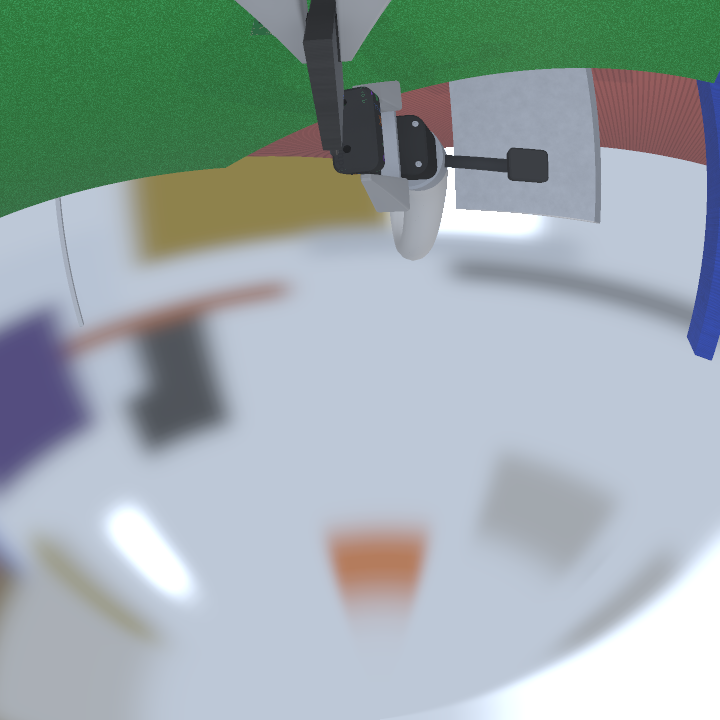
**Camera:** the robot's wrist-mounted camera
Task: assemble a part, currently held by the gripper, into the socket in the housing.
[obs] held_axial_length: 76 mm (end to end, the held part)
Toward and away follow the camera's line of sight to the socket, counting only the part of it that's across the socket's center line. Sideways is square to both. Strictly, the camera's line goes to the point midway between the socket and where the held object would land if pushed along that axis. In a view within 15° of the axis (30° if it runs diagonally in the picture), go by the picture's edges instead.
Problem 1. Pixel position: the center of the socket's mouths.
[344, 125]
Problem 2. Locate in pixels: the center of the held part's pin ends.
[335, 130]
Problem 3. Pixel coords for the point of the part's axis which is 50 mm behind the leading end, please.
[327, 60]
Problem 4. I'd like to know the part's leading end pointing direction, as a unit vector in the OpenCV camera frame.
[0.00, -0.02, 1.00]
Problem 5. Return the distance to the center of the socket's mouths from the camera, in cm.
20.4 cm
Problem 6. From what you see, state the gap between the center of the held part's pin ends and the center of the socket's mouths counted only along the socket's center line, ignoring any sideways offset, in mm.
23 mm
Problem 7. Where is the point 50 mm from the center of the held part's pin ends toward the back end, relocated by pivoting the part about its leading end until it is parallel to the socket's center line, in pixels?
[282, 112]
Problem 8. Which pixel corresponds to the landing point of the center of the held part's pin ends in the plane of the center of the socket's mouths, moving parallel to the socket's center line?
[351, 137]
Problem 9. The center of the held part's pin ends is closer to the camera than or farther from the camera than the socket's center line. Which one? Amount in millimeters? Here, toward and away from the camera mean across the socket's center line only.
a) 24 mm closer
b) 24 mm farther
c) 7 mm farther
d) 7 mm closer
d
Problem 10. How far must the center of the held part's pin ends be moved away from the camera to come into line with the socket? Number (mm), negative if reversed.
7
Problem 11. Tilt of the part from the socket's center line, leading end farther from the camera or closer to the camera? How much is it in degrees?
farther, 4 degrees
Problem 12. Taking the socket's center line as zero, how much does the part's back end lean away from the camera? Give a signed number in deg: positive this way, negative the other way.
-4
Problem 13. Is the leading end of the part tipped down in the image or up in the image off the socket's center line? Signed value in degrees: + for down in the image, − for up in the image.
33
